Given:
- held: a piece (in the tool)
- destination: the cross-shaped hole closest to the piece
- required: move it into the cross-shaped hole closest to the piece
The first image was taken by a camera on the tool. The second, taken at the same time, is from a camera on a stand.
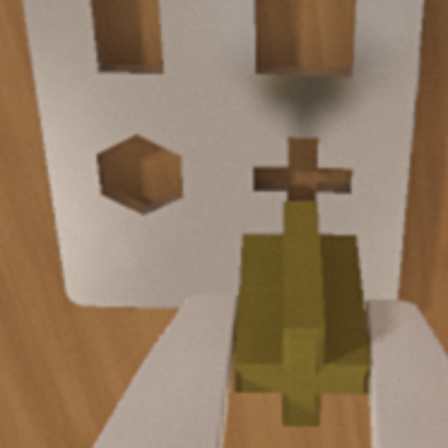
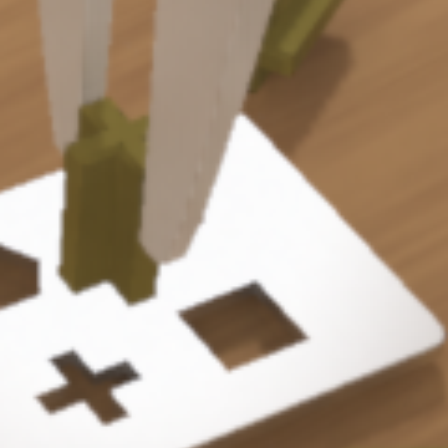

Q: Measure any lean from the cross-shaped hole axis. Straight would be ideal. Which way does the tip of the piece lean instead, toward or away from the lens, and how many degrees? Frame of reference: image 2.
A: Away from the lens, 2°
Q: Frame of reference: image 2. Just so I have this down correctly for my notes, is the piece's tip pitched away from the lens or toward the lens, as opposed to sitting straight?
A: Away
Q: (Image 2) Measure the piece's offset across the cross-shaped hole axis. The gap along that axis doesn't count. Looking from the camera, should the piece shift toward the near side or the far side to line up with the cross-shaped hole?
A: Near side
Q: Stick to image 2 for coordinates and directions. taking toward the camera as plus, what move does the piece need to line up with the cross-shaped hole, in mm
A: +2 mm
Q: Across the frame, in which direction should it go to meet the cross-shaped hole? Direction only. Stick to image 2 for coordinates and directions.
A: left
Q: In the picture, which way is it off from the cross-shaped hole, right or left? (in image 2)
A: right
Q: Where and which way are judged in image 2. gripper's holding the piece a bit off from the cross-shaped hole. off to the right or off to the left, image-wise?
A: to the right
